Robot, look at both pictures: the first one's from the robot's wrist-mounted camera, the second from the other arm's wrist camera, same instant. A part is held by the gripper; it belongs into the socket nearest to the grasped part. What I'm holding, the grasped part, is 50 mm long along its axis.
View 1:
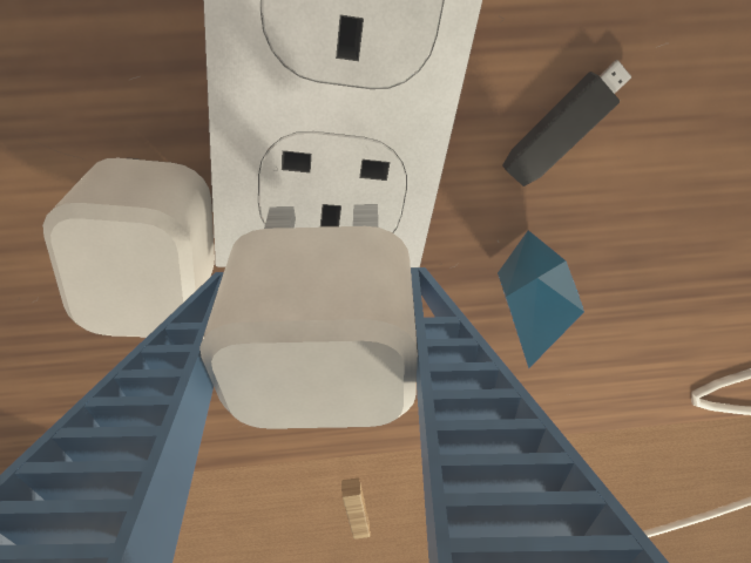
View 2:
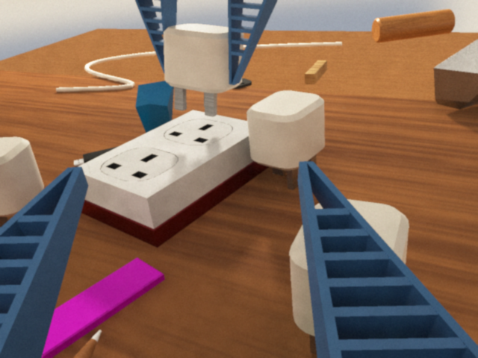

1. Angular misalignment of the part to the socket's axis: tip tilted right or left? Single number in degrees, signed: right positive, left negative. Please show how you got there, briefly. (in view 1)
Tip at (327, 238)
30 mm back along its center line: (319, 318)
If it were straight, that would be at (329, 305)
The difference has a component of 10.0 px left
At about 4.34 px/mm, that's 10.0 / 4.34 = 2.3 mm
Its tail end leans asin(2.3 / 30) = 4° that way, so its tip points right
So: 4
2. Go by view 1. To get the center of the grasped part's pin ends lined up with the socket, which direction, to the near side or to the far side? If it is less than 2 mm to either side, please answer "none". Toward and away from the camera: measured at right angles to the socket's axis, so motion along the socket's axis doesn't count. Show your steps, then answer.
View 1: tip at (327, 238), socket at (332, 196)
View 2: tip at (203, 109), socket at (198, 131)
Let g be the gap along the axis, d the offset away from view 1's camera, and s the offset to the right in view 1
s ≈ -1.7 mm
In view 1 it looks 11.5 mm out along the axis: 0.44 g + 0.9 d + 0.01 s = 11.5
In view 2 it looks 13.5 mm out along the axis: 0.92 g + 0.3 d + 0.24 s = 13.5
Solving: g = 13.0 mm, d = 6.4 mm
So: Near side
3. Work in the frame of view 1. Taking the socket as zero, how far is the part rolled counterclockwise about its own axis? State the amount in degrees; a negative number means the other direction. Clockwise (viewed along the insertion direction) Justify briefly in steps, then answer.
Across its tip, its midline runs from (277, 240) to (378, 237)
Matched to the socket, that would run from (276, 232) to (378, 244)
So it's rolled about 10° counterclockwise
So: 10
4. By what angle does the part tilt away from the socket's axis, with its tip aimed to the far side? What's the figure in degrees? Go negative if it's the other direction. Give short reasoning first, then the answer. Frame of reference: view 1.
Tip at (327, 238)
30 mm back along its center line: (319, 318)
If it were straight, that would be at (329, 305)
The difference has a component of 13.5 px to the far side
At about 3.35 px/mm, that's 13.5 / 3.35 = 4.0 mm
Its tail end leans asin(4.0 / 30) = 8° that way, so its tip points to the near side
So: -8
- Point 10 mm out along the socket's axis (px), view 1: (333, 212)
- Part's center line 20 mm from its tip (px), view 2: (203, 77)
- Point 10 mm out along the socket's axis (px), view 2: (196, 116)
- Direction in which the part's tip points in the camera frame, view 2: [-0.04, 0.91, 0.41]
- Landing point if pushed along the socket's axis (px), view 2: (206, 127)
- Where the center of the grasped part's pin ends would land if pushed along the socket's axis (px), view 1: (327, 216)
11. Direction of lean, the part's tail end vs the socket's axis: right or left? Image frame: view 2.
Right
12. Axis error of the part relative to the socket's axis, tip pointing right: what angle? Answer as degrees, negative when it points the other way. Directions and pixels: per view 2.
-8
